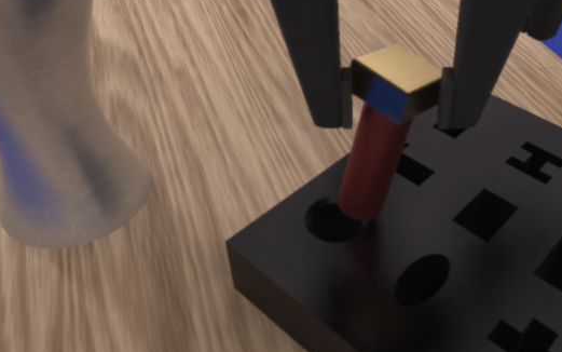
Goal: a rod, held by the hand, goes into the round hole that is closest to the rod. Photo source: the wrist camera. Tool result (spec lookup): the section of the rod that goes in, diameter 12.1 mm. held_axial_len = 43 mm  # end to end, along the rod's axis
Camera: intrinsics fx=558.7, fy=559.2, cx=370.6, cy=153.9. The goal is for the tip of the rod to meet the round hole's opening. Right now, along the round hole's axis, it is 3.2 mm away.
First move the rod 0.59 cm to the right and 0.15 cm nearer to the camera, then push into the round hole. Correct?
Not yet. That move goes the wrong way. Tilt the rod's tail end 11° to the left and 3° nearer to the camera, pivoting on its tip. Shift the rod 0.59 cm to the left and 0.15 cm nearer to the camera. Then slide it straight in.
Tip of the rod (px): (359, 206)
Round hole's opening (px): (336, 218)
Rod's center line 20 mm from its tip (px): (376, 148)
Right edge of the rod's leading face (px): (377, 209)
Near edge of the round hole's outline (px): (335, 238)
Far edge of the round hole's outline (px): (337, 199)
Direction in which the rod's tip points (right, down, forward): [-0.23, 0.76, 0.60]
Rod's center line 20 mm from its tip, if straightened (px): (361, 150)
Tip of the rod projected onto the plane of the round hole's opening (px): (358, 214)
